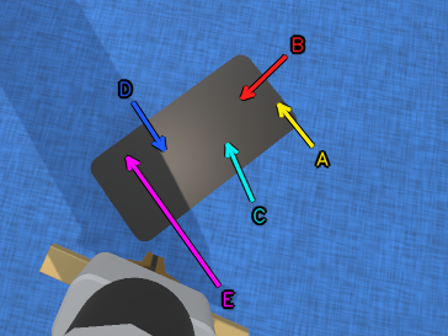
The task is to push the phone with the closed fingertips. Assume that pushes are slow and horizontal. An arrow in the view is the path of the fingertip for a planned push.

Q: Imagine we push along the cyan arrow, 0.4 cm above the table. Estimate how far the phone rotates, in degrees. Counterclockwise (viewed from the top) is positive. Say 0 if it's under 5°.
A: 19
